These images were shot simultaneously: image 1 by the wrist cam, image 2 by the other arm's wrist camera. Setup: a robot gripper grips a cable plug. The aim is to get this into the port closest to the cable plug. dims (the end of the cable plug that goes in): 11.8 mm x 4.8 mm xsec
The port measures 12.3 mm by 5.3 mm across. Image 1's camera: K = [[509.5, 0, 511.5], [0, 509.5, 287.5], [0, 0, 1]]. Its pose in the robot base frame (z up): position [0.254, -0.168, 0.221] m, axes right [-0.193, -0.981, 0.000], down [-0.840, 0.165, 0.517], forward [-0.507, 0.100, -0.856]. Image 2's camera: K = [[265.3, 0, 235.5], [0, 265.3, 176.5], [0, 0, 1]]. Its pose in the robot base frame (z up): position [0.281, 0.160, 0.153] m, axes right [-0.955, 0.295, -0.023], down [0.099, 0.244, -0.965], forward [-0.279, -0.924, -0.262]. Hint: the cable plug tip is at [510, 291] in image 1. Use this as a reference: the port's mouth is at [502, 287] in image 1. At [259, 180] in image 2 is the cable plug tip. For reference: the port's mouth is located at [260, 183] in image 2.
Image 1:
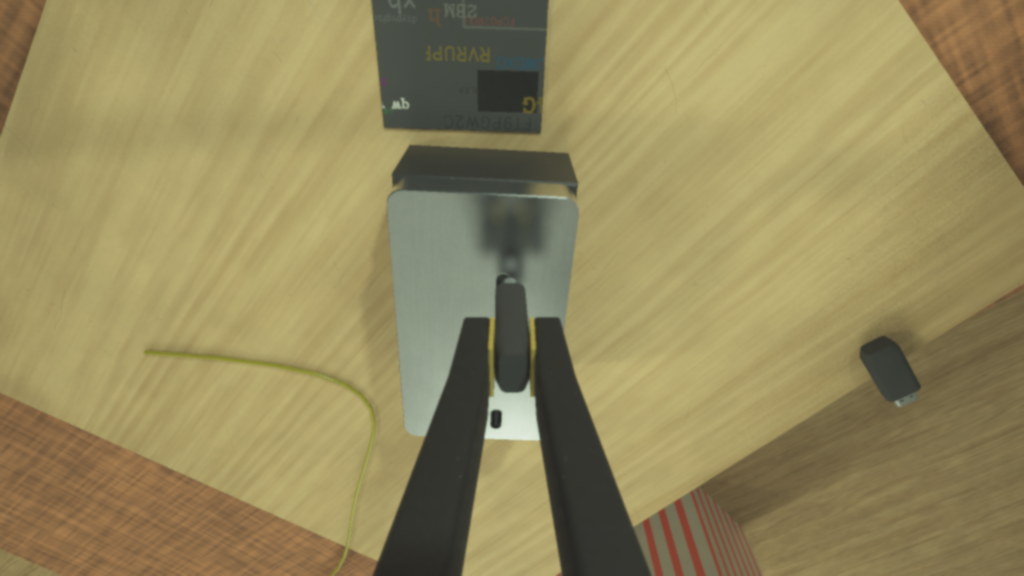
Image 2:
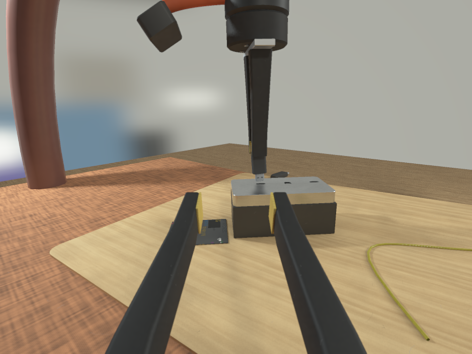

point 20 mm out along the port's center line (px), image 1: [501, 317]
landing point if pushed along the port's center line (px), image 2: [259, 183]
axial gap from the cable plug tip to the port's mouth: 3.4 mm
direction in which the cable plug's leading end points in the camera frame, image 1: [-0.02, -0.47, 0.88]
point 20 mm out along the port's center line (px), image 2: [260, 168]

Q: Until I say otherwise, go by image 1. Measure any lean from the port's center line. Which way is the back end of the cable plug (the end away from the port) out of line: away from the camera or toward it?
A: Toward it
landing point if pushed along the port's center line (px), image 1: [510, 286]

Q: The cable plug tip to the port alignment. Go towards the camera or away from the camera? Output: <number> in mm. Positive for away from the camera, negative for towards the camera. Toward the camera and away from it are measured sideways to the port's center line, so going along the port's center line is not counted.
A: 0.5

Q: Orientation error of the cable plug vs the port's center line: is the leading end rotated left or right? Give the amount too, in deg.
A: 1 deg left
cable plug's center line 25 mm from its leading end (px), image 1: [511, 326]
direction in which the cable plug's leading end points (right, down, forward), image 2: [0.08, 0.96, 0.25]
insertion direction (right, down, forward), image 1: [0.00, -0.52, 0.86]
